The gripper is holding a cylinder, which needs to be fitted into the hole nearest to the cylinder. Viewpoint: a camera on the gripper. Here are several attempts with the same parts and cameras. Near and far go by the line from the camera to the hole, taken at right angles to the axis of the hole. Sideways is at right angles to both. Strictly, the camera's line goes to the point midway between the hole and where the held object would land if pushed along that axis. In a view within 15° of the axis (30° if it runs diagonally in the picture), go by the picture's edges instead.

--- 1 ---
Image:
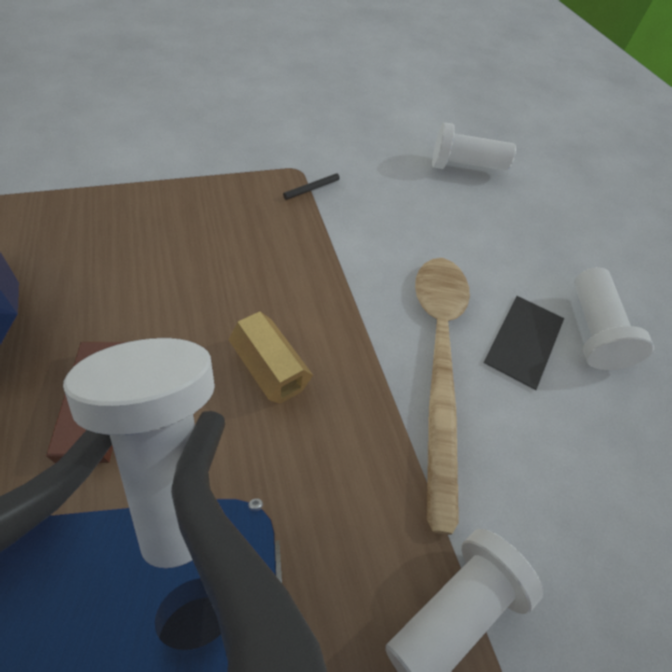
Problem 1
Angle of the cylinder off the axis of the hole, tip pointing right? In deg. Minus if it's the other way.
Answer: 2

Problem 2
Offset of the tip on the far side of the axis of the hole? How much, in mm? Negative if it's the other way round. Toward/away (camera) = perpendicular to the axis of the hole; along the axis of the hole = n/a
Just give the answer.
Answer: 6

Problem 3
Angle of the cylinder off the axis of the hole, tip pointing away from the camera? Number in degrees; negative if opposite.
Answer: 3

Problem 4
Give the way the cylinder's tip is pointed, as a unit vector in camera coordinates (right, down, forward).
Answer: [0.01, 0.91, 0.42]

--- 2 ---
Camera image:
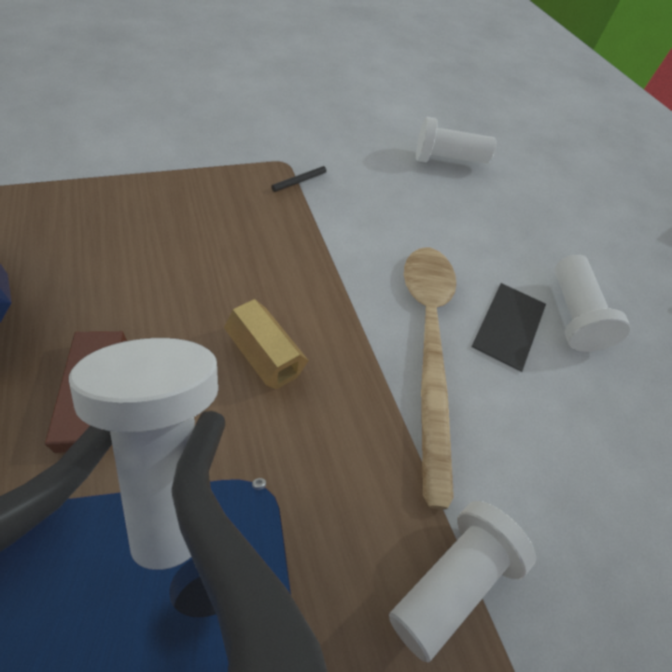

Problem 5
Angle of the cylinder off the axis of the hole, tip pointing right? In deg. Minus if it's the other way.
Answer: -2

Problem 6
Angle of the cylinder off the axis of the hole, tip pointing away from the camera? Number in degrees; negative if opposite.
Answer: 4

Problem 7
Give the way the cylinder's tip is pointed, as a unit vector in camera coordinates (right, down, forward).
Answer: [-0.06, 0.91, 0.40]

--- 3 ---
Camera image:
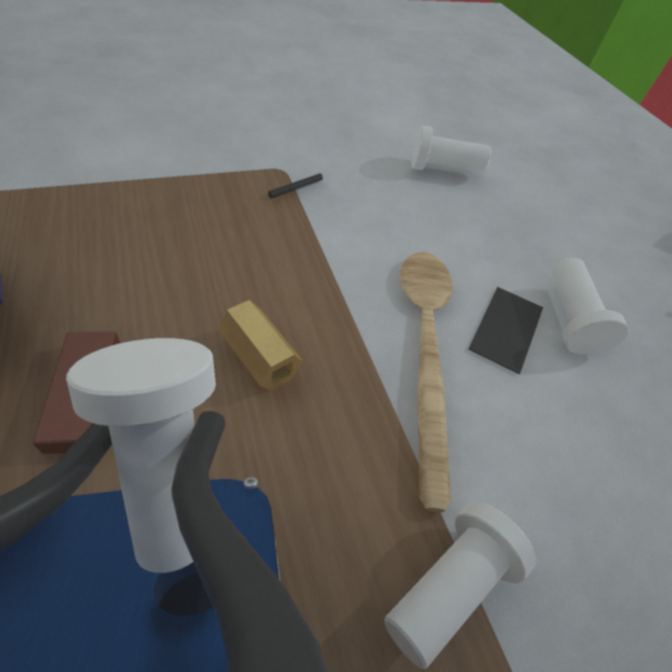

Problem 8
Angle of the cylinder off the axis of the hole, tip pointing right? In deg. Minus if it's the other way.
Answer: 1

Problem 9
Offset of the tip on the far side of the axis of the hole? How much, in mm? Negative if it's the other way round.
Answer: 2

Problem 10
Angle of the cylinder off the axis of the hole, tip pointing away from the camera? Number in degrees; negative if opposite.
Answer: 2

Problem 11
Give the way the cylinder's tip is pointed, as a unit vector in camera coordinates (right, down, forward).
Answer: [0.00, 0.93, 0.36]

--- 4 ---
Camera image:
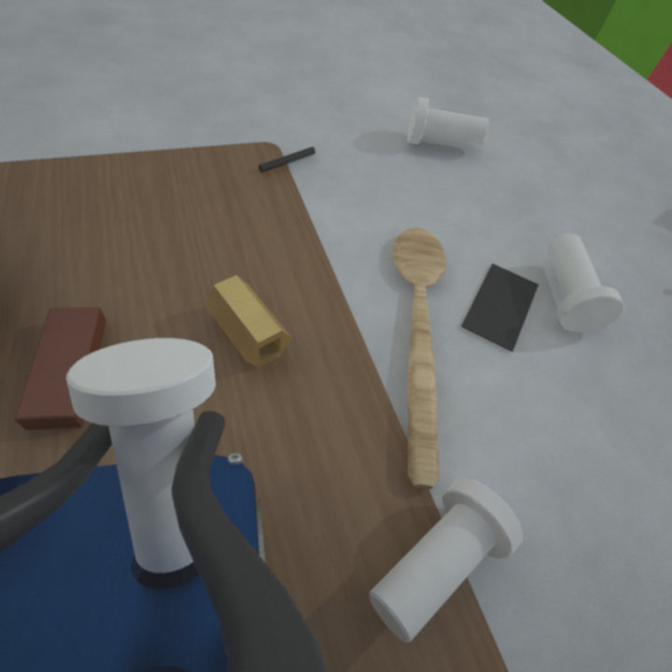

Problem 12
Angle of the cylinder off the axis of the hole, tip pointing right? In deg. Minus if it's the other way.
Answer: 0

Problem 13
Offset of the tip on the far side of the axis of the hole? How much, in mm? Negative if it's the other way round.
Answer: 0

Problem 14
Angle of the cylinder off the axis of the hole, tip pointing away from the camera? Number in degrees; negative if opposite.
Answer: 0

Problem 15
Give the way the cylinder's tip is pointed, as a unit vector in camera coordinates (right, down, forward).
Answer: [0.00, 0.93, 0.36]

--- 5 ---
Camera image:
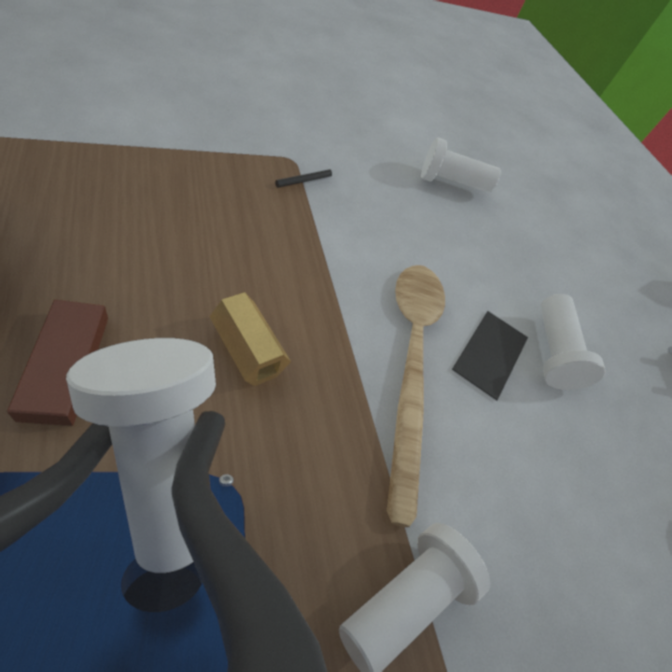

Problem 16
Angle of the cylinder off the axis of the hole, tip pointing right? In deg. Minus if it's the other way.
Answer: 8

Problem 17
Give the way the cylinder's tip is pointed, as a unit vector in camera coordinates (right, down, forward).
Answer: [0.00, 0.93, 0.36]

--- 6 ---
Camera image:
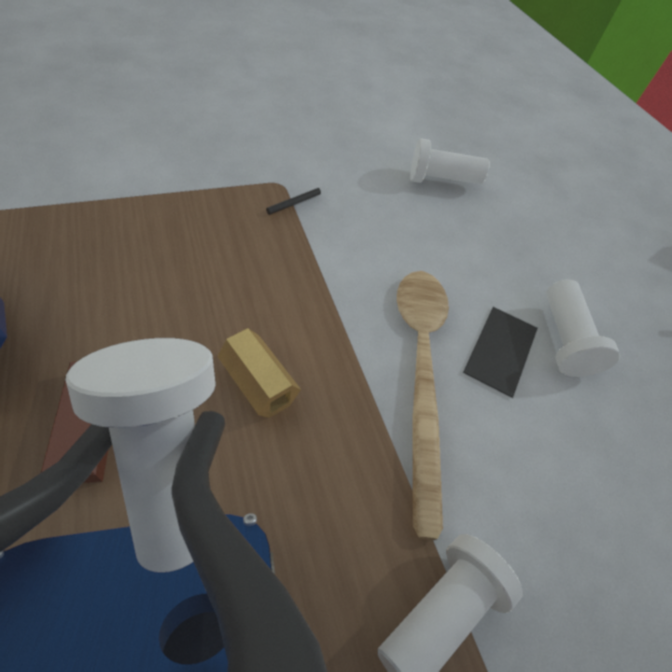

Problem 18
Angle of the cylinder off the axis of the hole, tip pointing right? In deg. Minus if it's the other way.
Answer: 0

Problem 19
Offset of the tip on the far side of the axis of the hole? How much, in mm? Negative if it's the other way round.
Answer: 2

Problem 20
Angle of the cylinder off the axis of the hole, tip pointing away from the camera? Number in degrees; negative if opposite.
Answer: 0

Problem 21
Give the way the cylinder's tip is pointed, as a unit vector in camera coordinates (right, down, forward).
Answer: [0.00, 0.93, 0.37]

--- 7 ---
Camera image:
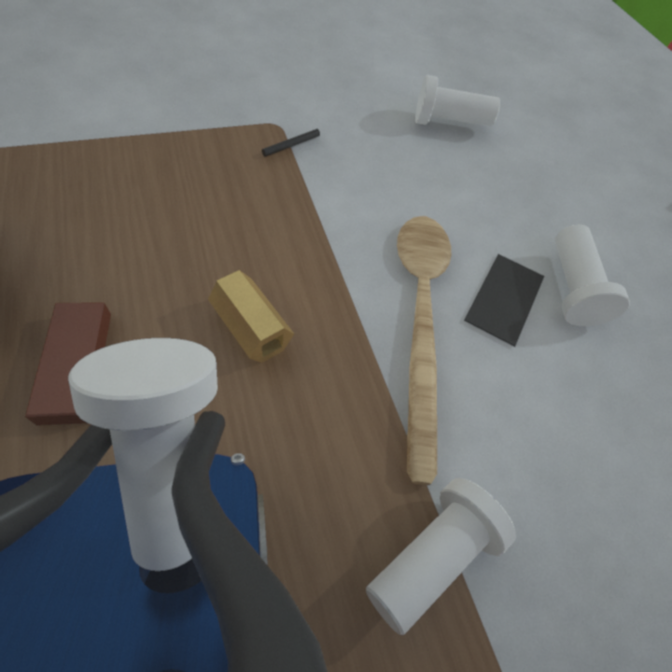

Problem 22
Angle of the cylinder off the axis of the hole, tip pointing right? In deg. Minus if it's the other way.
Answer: -3

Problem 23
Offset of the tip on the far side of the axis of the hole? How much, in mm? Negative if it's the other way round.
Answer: -2

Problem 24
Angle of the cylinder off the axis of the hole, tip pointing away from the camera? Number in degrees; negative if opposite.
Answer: -1

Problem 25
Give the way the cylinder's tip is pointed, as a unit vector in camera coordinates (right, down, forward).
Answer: [-0.04, 0.92, 0.39]

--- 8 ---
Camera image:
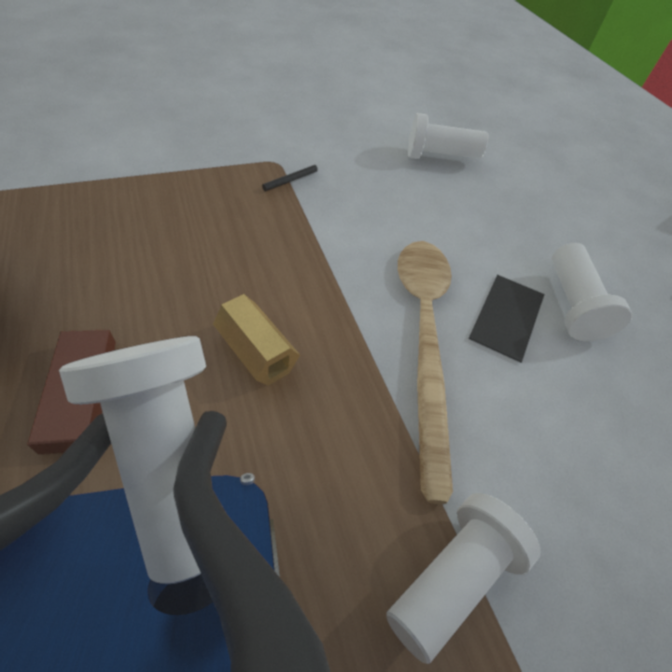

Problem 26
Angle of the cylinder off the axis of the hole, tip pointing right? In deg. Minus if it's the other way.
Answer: 4

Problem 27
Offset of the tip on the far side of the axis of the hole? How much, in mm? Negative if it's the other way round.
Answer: -5

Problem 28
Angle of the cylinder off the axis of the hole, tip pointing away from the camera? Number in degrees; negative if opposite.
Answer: -14

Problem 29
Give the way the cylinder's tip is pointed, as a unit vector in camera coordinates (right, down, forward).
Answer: [0.19, 0.97, 0.14]
